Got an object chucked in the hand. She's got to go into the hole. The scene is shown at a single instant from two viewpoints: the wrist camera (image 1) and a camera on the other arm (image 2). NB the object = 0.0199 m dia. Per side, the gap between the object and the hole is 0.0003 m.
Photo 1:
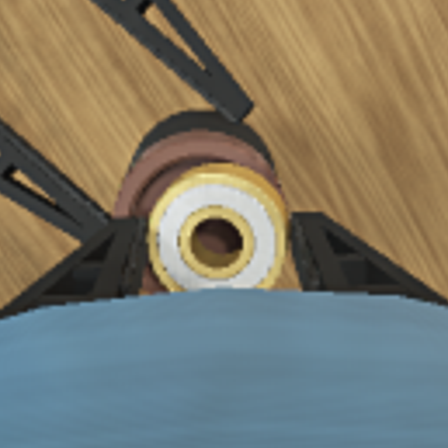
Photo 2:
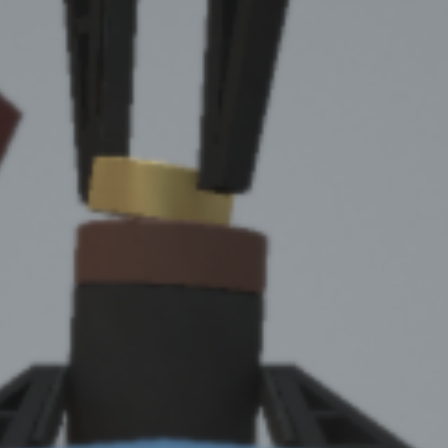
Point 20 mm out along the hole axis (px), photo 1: x=199, y=265
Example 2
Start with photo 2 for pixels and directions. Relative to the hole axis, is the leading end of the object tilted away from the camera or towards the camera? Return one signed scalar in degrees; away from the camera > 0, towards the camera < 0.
5
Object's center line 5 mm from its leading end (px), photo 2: x=163, y=184
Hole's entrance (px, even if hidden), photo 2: x=172, y=232
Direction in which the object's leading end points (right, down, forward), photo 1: [0.12, -0.28, 0.95]
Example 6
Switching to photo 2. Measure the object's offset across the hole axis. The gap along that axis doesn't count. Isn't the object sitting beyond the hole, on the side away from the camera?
Yes
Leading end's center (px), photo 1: x=222, y=229
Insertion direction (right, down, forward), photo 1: [-0.01, -0.26, 0.96]
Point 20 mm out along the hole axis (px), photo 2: x=180, y=83
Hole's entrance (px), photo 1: x=200, y=227
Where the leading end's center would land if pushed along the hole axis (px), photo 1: x=221, y=227
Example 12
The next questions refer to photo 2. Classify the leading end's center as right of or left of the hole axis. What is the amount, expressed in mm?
Left, 2.1 mm
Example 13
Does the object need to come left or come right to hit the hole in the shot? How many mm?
Right, 2.1 mm
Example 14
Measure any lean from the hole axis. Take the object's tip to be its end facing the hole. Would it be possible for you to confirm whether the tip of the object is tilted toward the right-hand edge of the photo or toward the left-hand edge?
It is tilted toward the left-hand edge.
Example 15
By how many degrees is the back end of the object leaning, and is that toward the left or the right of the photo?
6°, toward the right.
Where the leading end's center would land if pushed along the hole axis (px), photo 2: x=157, y=233
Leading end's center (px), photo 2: x=158, y=221
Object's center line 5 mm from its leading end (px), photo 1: x=217, y=239
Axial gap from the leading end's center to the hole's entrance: 1.7 mm
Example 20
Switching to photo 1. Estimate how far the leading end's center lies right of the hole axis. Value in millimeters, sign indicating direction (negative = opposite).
3.1
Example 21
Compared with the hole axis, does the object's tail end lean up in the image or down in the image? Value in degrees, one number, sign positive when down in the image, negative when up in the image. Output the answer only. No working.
1
